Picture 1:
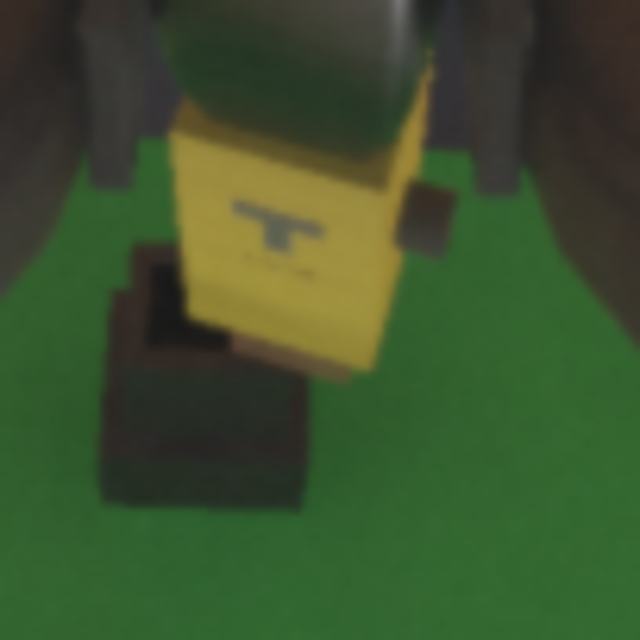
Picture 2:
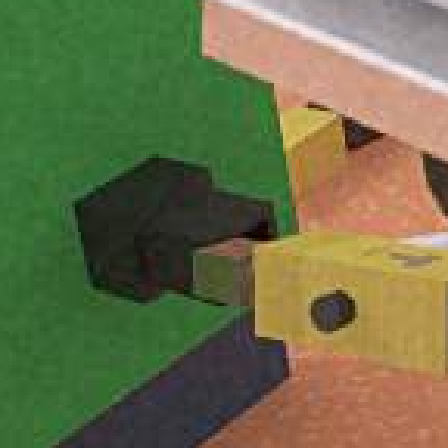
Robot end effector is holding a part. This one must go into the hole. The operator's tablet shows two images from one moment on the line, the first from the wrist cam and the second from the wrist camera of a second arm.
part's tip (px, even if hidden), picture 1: (302, 330)
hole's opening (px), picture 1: (210, 306)
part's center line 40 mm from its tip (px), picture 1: (305, 88)
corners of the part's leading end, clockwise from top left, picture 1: (259, 277), (367, 309), (346, 384), (236, 350)
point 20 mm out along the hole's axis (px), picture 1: (216, 187)
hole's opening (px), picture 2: (248, 254)
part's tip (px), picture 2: (214, 266)
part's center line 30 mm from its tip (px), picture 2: (397, 301)
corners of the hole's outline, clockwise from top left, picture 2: (221, 248), (266, 218), (274, 259), (229, 290)
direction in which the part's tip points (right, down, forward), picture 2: [-0.77, -0.10, 0.63]
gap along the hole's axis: 0.6 mm
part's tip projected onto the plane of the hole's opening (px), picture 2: (211, 265)
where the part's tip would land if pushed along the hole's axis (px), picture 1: (301, 333)

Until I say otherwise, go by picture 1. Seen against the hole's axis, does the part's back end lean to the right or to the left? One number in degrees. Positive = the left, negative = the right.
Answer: 3

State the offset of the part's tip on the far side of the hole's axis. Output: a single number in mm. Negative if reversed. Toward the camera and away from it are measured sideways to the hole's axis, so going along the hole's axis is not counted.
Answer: -1.4

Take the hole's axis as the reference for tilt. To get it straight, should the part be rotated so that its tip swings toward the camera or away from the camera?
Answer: Toward the camera

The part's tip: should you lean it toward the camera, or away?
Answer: toward

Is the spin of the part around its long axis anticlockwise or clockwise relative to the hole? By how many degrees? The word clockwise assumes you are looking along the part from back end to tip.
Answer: clockwise, 16 degrees

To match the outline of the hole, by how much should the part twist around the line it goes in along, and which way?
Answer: Anticlockwise, 16°.
